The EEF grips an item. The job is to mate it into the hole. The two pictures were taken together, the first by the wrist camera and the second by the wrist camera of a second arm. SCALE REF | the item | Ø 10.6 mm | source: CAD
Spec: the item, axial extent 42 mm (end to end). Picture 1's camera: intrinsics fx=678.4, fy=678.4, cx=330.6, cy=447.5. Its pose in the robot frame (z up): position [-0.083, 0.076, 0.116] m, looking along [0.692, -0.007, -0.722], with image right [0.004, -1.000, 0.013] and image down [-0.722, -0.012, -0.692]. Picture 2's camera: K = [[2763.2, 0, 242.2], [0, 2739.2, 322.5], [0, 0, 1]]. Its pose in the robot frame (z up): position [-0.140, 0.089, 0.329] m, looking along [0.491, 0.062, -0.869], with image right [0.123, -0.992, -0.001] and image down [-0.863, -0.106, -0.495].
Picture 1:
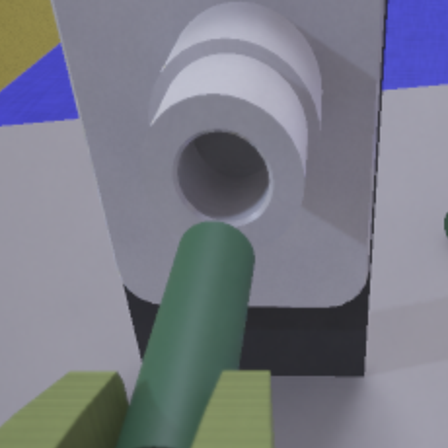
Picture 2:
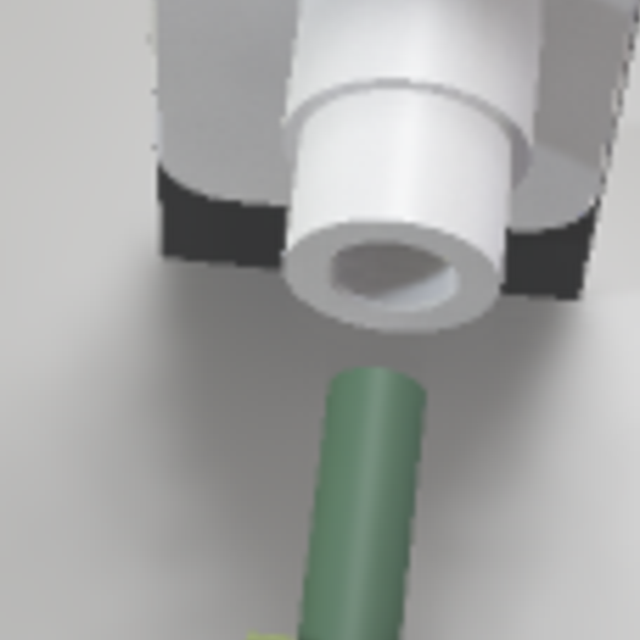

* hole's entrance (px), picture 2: (391, 277)
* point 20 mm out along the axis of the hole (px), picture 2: (373, 439)
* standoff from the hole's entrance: 11.2 mm
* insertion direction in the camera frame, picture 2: [0.12, -0.86, 0.49]
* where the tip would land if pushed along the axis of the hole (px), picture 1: (225, 217)
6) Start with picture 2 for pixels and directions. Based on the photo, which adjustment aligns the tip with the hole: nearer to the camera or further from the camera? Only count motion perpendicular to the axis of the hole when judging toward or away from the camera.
nearer
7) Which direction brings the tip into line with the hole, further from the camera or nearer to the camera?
nearer
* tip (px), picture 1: (216, 256)
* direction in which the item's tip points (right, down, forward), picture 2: [0.12, -0.86, 0.49]
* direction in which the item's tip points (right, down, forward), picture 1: [0.00, -0.72, 0.69]
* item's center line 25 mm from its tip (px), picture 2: (353, 601)
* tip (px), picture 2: (377, 391)
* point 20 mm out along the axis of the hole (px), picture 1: (204, 252)
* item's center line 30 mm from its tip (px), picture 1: (183, 401)
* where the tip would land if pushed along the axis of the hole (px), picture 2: (387, 303)
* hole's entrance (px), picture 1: (223, 180)
